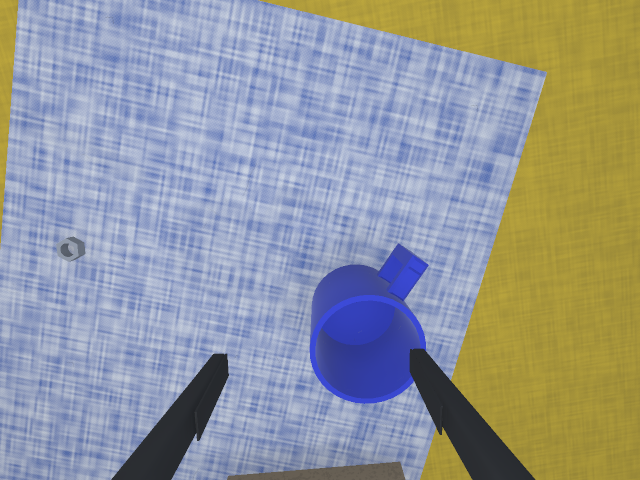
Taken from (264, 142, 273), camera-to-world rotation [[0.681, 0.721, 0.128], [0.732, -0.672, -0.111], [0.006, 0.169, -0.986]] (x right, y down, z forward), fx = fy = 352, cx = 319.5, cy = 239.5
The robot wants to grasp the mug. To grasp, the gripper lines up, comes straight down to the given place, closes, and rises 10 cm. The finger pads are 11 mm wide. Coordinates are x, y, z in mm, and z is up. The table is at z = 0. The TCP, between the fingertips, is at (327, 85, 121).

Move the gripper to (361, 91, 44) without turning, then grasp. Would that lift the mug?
Yes.
